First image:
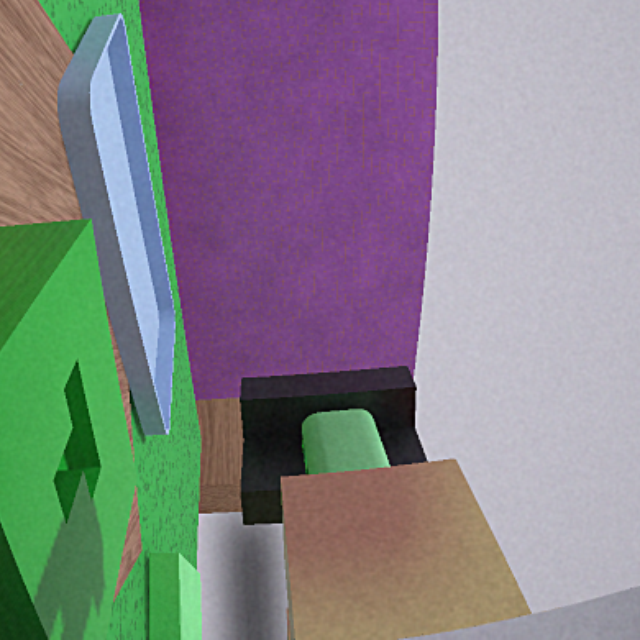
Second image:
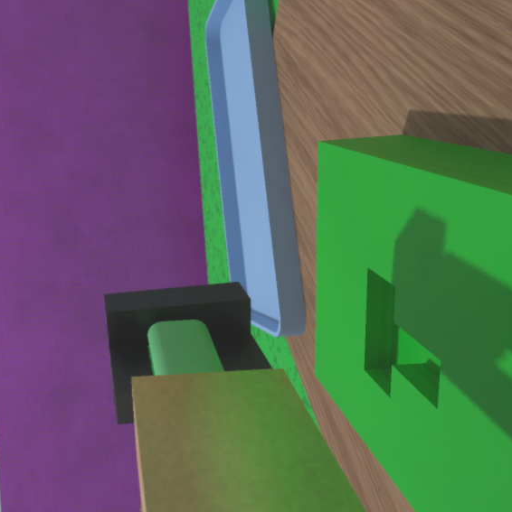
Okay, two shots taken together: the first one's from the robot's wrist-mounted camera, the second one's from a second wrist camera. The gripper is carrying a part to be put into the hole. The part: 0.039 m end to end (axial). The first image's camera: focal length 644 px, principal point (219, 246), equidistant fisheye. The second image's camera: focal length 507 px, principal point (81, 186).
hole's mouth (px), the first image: (75, 455)
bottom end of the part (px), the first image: (244, 467)
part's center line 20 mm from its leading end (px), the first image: (335, 461)
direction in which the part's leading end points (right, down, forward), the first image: [-0.99, 0.07, 0.09]
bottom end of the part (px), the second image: (256, 357)
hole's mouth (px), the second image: (398, 348)
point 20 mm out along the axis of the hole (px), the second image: (322, 353)
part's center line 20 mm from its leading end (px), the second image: (181, 364)
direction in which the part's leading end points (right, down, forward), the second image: [1.00, -0.10, -0.01]
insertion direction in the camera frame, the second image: [1.00, -0.07, -0.05]
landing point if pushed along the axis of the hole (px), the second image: (406, 348)
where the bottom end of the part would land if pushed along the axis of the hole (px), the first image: (74, 472)
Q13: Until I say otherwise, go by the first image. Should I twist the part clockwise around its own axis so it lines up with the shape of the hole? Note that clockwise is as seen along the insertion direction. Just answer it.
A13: no
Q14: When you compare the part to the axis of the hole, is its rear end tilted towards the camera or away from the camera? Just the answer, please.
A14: towards
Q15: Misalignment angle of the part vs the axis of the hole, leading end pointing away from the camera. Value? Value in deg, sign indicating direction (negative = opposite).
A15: 2.3
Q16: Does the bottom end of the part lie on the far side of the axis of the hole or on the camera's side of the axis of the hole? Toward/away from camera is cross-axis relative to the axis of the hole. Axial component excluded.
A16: camera's side
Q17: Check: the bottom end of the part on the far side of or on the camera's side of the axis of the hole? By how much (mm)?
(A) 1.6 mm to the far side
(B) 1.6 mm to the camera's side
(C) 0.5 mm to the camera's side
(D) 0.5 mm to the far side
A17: B
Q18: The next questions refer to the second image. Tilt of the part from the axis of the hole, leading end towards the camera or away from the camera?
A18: away
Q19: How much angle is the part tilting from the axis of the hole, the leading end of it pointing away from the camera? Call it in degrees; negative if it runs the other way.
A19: 1.6
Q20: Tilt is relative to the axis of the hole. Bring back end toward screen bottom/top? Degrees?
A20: Toward screen top, 1.8°
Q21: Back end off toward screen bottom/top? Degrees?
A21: Toward screen bottom, 1.8°
